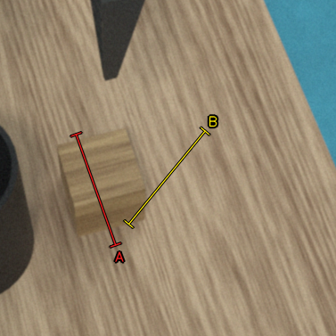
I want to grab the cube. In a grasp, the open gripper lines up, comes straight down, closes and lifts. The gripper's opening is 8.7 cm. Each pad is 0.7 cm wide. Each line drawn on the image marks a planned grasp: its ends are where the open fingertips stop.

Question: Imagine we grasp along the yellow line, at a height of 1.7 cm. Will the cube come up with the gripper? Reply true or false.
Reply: false
